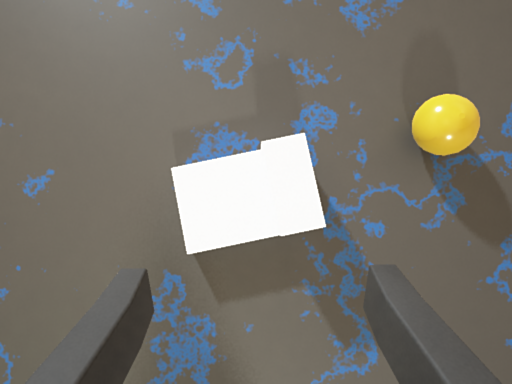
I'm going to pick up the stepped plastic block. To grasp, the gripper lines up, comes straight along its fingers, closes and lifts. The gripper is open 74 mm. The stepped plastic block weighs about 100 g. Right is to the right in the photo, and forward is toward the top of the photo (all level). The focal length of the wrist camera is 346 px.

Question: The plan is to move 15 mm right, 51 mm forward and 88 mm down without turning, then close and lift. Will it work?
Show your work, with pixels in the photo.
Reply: Open fingertips: (222, 178) and (343, 176)
Their height above the table: 30 mm
Way in: clear.
The fingers overlap it by 16 mm from their tips.
Width at the pads: 30 mm
Once gripped, the pads press on it head-on.
Weight: about 100 g
Center of mass: (256, 195)
The pads can hold that.
Answer: Yes.

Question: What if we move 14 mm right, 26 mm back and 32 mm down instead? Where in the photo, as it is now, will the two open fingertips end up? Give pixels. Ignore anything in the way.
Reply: (205, 338) and (378, 335)

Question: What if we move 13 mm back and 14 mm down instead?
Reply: (161, 318) and (355, 315)

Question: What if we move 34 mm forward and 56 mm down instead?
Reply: (186, 204) and (329, 201)

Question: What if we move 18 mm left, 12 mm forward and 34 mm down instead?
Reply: (135, 250) and (301, 247)
